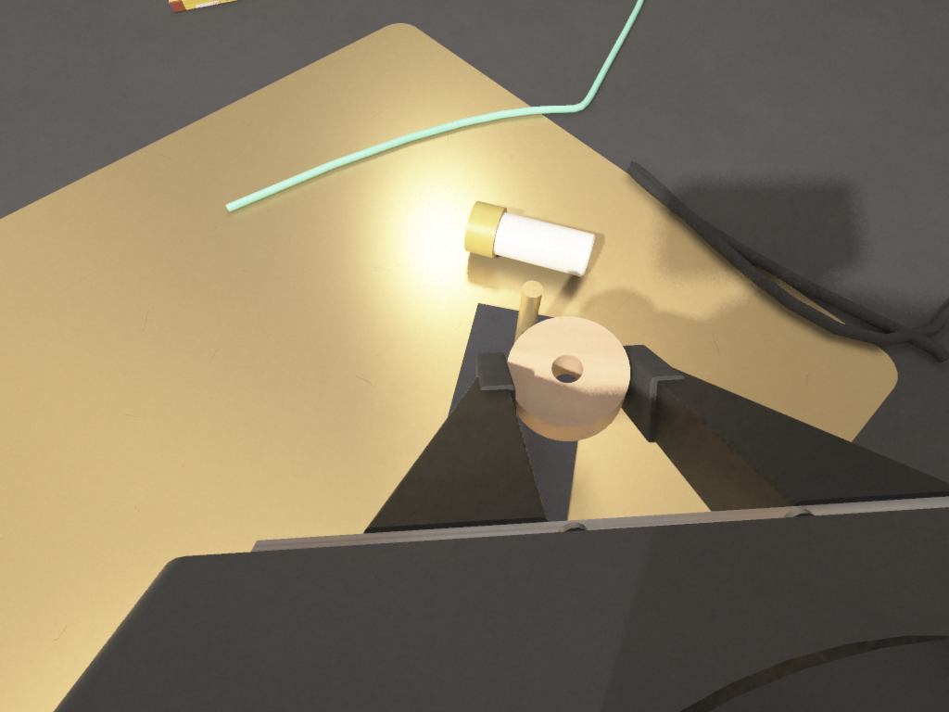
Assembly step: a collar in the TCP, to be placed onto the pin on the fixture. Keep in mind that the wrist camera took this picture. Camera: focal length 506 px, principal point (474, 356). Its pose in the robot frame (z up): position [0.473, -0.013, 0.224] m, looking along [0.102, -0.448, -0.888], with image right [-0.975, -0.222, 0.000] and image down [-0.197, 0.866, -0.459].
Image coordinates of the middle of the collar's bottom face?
(565, 387)
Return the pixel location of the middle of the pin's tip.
(532, 289)
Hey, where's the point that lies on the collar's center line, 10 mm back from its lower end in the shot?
(566, 374)
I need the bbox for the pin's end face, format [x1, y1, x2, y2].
[522, 280, 543, 297]
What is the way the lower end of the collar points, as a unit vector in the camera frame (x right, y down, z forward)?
[0.13, 0.45, 0.89]
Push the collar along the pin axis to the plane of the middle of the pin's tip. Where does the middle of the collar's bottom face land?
(564, 390)
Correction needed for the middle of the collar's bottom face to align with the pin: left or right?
Left
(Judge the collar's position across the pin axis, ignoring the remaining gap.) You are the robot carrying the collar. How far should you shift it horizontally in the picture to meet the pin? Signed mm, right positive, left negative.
-19.2 mm
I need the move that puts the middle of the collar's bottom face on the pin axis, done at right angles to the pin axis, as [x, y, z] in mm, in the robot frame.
[16.9, -36.8, 0.0]
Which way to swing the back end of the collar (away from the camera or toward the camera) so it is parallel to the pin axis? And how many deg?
Away, 2.7°
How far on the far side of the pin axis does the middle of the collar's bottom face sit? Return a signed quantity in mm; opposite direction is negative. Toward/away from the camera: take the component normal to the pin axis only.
-35.7
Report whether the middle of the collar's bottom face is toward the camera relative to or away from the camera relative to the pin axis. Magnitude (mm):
Toward, 35.7 mm
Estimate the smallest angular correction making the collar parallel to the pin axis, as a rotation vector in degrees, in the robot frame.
[2, -7, 0]
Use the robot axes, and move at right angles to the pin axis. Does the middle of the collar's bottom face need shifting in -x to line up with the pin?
No
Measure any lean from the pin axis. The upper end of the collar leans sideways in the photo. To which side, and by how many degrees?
Left, 7.0°
